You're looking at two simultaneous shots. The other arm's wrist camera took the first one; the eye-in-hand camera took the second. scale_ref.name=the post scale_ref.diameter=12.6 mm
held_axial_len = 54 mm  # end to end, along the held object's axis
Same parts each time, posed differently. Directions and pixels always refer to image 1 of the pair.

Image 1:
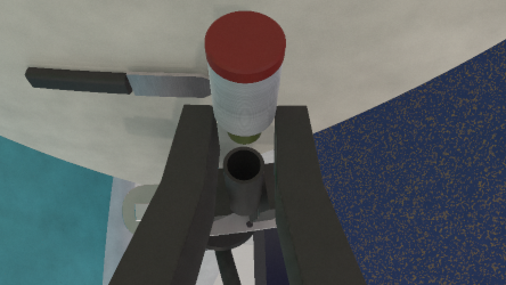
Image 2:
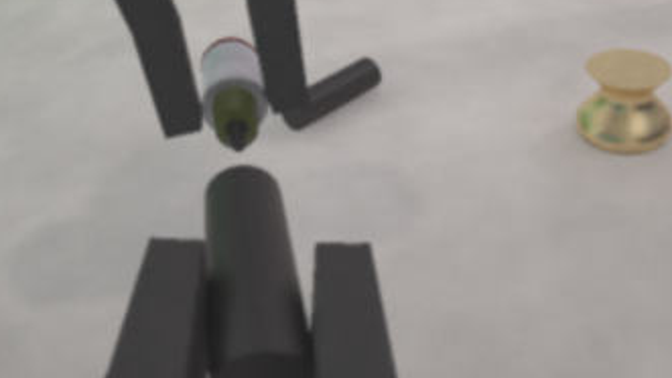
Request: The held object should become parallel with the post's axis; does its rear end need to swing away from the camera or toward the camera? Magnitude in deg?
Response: 0°

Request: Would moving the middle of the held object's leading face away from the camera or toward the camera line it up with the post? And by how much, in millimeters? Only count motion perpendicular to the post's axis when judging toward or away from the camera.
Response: 0.1 mm away

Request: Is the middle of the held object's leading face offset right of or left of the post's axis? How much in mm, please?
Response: 0.2 mm left

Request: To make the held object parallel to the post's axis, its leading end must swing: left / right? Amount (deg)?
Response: 0°

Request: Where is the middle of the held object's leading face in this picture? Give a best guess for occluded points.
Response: (243, 164)

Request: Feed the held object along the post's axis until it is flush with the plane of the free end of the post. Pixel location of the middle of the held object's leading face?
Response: (243, 140)

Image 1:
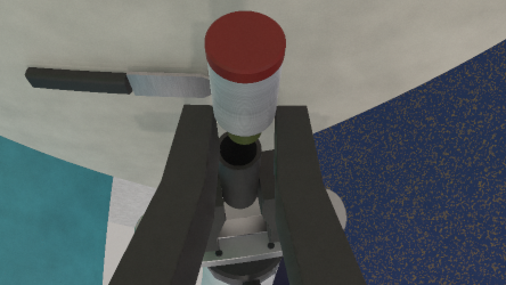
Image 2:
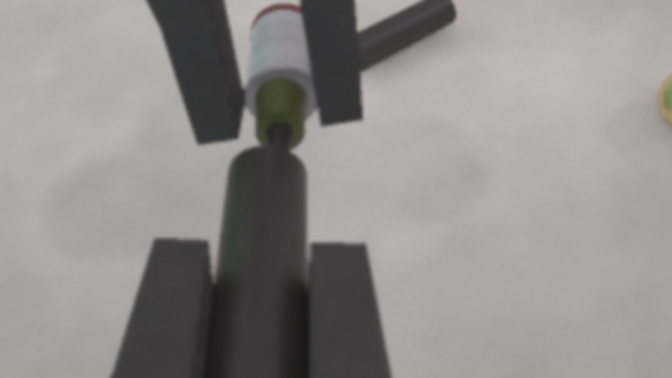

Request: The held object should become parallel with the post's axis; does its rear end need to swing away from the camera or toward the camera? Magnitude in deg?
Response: 0°

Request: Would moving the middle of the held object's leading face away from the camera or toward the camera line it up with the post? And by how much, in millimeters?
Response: 0.8 mm away

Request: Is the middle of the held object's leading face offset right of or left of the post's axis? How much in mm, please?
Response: 2.1 mm left

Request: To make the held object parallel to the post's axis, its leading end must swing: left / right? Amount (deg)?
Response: 0°

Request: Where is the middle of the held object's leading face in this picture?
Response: (238, 148)

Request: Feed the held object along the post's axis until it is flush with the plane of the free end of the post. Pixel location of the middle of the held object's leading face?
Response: (238, 141)

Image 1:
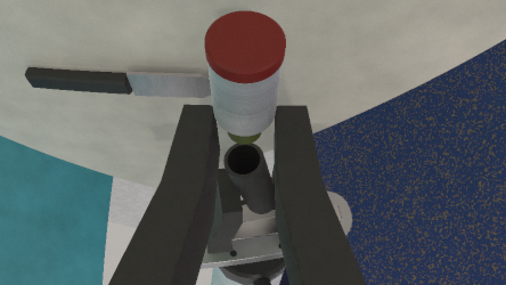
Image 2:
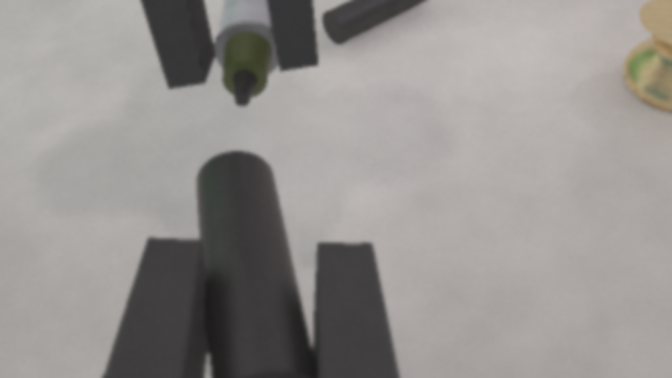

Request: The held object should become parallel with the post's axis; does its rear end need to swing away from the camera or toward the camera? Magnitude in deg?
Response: 2° away

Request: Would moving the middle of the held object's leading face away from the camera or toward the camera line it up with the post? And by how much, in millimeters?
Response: 2.7 mm toward

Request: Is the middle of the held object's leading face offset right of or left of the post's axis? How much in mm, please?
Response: 0.2 mm left

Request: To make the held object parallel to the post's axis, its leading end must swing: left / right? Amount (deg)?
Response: 10° right

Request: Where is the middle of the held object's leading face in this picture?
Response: (243, 159)

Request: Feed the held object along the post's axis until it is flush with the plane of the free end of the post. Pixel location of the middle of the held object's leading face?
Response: (243, 132)
